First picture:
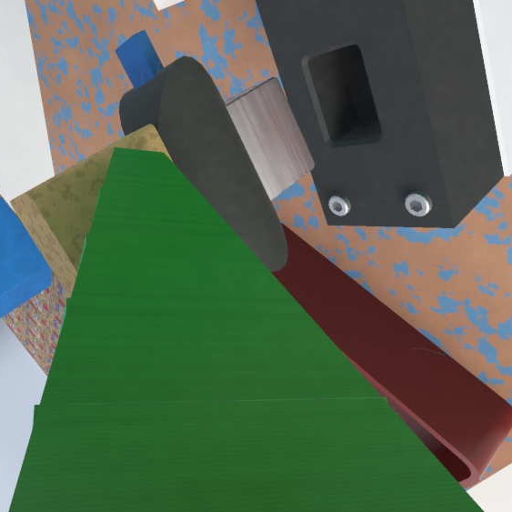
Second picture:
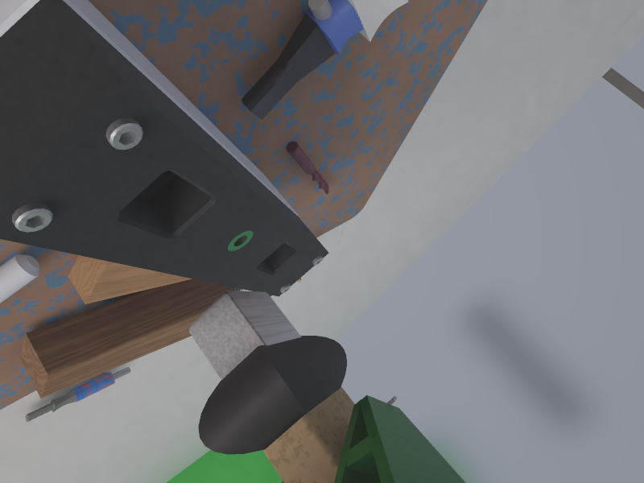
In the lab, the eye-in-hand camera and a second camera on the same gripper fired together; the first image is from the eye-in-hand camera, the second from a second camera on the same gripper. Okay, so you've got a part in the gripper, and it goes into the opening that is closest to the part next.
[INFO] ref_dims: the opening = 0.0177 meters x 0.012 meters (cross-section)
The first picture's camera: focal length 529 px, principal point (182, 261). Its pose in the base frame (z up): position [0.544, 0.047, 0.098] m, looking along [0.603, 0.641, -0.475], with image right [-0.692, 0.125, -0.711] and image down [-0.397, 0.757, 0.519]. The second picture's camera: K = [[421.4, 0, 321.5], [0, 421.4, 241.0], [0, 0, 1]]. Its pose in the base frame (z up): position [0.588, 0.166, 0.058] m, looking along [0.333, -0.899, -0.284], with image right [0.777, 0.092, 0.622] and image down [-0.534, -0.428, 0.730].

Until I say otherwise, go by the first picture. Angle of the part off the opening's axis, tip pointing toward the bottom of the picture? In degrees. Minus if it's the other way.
-1
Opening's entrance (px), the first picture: (341, 98)
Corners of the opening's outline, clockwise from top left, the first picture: (303, 60), (356, 44), (380, 138), (328, 144)
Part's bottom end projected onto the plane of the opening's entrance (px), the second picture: (167, 222)
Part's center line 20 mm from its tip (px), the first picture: (190, 185)
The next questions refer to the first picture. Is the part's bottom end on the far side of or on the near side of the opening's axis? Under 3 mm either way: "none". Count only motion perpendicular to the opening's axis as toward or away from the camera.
Near side
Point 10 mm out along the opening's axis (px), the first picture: (310, 118)
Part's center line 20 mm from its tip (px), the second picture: (294, 397)
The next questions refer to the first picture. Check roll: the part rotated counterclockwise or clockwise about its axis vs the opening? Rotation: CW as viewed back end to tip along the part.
Counterclockwise
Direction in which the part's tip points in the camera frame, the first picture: [0.71, -0.53, 0.46]
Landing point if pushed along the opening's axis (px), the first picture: (351, 80)
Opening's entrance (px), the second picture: (171, 207)
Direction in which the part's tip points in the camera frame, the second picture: [-0.62, -0.72, 0.30]
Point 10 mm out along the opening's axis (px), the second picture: (199, 245)
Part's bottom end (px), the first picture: (276, 128)
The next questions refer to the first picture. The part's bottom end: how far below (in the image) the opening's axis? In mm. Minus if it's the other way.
-1.8
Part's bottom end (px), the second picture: (229, 308)
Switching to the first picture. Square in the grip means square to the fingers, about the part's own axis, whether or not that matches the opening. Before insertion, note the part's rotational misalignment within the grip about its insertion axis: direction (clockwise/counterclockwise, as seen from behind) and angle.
Clockwise, 27°
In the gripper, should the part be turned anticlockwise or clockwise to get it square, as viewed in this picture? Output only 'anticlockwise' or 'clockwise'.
anticlockwise
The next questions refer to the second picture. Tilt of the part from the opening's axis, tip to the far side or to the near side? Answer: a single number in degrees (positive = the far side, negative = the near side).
1
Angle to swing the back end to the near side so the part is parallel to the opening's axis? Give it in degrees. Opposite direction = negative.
-1
